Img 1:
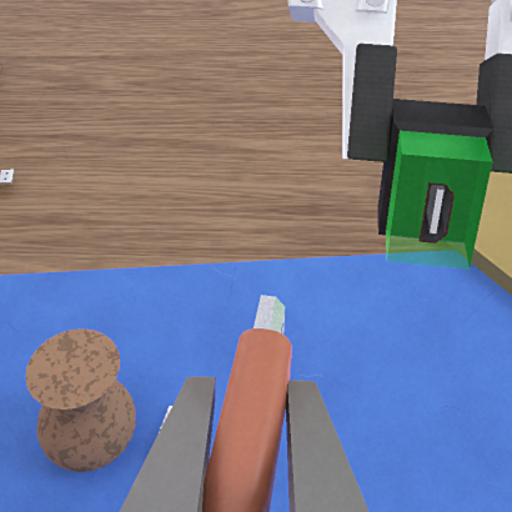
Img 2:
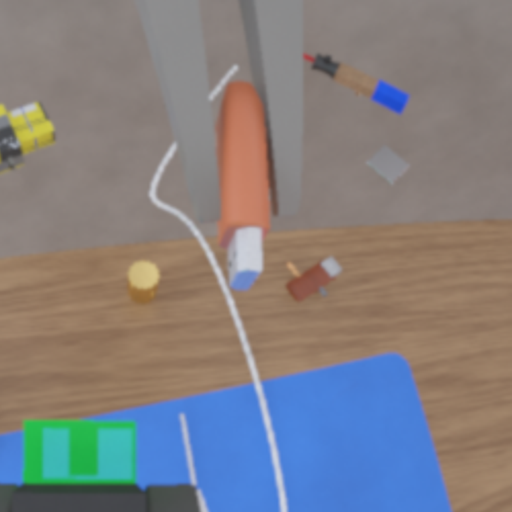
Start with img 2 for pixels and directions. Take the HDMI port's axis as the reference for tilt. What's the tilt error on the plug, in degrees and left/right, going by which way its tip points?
2° left
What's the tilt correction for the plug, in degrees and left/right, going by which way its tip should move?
2° right
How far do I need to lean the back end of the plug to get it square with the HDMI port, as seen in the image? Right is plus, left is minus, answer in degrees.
-2°
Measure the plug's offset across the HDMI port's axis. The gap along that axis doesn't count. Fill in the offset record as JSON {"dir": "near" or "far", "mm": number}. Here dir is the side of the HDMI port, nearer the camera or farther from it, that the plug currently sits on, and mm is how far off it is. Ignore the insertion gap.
{"dir": "far", "mm": 10.6}
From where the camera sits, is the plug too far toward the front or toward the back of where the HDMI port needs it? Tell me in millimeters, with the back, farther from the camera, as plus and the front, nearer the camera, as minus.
+10.6 mm
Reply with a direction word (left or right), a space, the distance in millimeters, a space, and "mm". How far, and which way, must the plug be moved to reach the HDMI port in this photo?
left 30.6 mm
